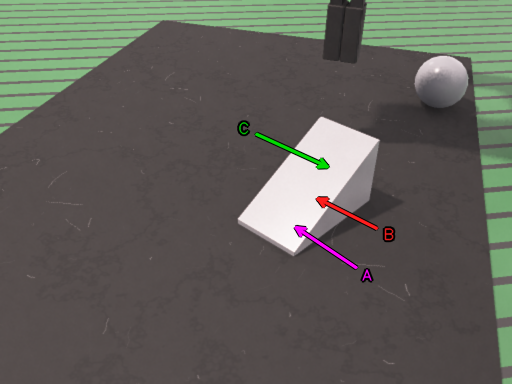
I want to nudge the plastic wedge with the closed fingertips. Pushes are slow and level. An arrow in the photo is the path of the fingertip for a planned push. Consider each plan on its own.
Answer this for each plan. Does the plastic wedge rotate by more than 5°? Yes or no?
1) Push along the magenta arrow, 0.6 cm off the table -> Yes
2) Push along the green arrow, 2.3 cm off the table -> Yes
